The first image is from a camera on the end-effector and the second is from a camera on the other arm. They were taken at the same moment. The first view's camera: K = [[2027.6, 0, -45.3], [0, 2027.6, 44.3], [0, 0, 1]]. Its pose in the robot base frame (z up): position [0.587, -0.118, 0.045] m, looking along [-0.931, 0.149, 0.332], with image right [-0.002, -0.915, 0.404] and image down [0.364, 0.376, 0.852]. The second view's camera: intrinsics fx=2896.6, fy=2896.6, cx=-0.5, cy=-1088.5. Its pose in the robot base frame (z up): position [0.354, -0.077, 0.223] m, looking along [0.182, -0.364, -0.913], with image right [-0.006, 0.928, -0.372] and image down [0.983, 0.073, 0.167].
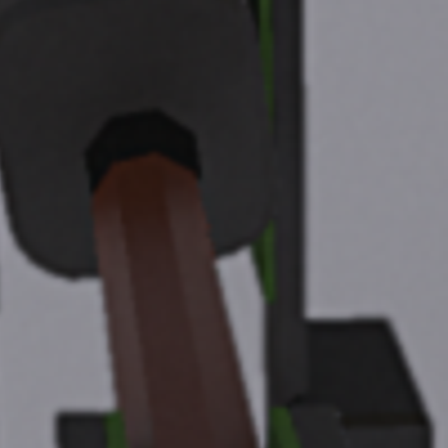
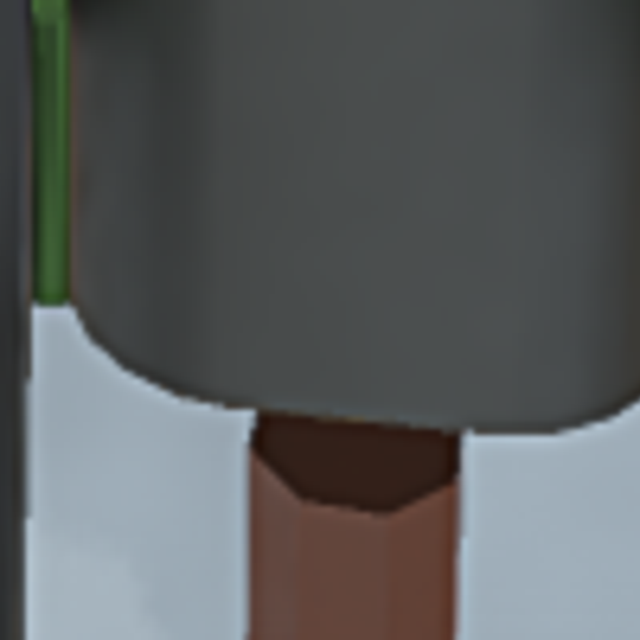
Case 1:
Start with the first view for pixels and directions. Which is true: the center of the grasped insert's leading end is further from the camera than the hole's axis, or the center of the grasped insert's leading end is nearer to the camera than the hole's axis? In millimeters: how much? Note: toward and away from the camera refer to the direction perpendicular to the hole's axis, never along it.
further, 0.2 mm
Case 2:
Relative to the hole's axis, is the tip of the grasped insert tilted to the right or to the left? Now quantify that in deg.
0°
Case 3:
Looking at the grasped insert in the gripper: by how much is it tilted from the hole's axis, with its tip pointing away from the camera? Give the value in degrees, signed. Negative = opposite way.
0
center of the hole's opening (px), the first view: (142, 163)
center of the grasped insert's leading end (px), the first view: (147, 205)
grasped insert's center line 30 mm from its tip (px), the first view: (180, 387)
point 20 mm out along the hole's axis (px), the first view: (161, 266)
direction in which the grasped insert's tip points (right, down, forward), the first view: [0.02, -0.34, 0.94]
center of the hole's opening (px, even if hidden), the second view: (356, 254)
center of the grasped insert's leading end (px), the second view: (357, 432)
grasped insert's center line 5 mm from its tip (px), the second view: (355, 535)
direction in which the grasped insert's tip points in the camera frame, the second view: [-0.01, -0.98, -0.21]
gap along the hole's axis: 8.3 mm
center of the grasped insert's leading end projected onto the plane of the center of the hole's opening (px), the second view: (361, 257)
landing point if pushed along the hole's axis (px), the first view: (140, 166)
